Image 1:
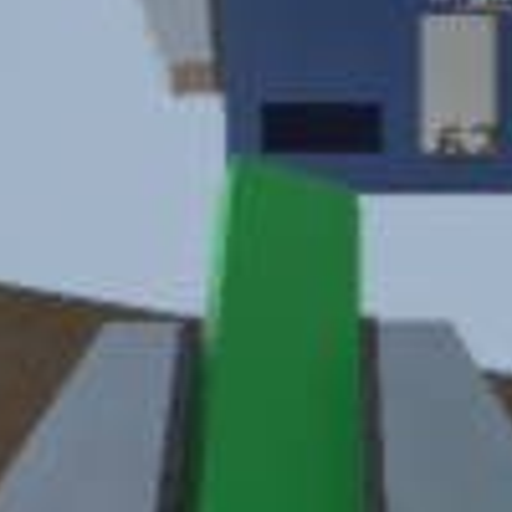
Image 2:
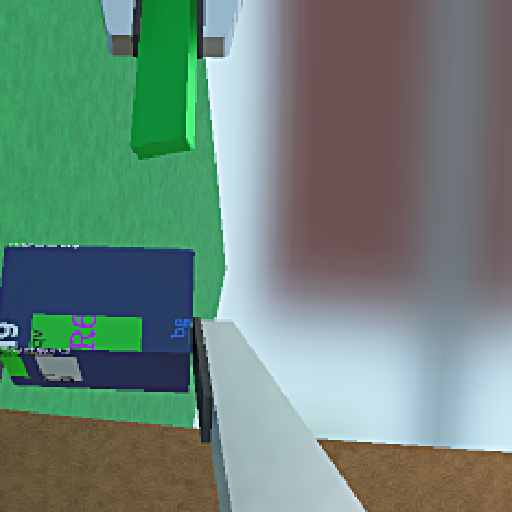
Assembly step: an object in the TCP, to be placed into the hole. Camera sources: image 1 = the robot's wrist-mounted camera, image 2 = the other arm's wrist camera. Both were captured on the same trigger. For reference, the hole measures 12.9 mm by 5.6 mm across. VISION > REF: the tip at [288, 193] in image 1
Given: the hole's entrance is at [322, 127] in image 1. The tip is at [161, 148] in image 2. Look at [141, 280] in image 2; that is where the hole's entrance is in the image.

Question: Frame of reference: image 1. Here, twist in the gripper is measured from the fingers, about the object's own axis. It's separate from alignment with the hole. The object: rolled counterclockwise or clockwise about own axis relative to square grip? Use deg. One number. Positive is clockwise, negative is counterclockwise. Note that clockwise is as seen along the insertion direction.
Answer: +20
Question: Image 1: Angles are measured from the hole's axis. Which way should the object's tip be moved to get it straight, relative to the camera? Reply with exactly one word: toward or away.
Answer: away
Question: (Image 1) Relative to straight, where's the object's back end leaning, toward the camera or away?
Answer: It's leaning away from the camera.
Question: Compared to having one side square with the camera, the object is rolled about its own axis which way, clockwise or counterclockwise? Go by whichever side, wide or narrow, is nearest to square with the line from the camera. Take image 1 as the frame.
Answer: clockwise
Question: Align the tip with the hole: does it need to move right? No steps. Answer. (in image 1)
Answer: yes
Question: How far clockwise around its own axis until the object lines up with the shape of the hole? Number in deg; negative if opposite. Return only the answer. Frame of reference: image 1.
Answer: -20
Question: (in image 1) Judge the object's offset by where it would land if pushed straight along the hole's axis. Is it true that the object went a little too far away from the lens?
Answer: No
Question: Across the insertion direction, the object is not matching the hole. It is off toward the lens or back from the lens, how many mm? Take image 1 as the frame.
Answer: Toward the lens, 3.0 mm.
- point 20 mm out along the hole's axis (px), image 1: [321, 192]
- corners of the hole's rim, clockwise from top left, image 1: [260, 103], [383, 101], [383, 152], [261, 153]
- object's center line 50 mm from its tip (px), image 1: [274, 483]
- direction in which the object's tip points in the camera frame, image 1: [0.01, -0.46, 0.89]
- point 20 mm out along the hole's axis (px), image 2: [146, 192]
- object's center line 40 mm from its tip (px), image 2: [169, 12]
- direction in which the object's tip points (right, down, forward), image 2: [-0.07, 0.88, -0.48]
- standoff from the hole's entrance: 28.8 mm
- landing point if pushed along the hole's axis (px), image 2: [156, 274]
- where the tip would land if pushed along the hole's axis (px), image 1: [293, 99]
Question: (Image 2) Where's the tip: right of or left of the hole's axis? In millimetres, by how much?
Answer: right, 2.9 mm
